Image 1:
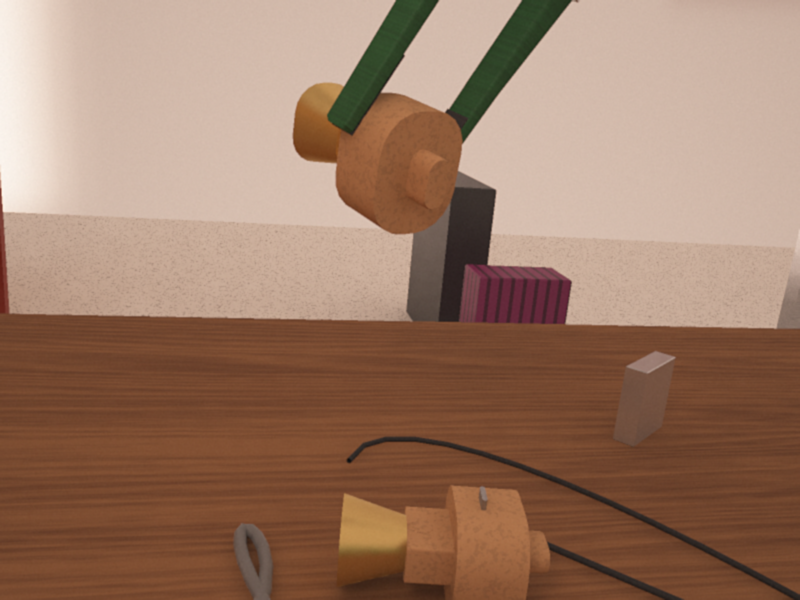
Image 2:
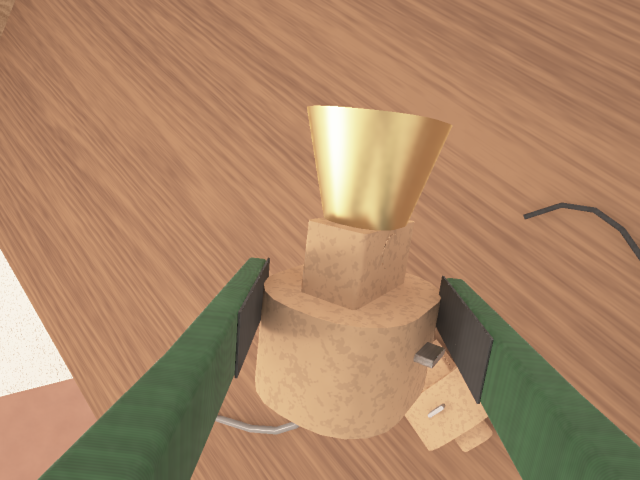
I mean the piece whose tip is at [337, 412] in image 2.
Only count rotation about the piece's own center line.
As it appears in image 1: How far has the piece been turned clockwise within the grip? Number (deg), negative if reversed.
-32

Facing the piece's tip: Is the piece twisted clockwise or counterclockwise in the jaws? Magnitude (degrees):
32° counterclockwise

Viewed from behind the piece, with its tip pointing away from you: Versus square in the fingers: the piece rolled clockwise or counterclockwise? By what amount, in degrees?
32° clockwise
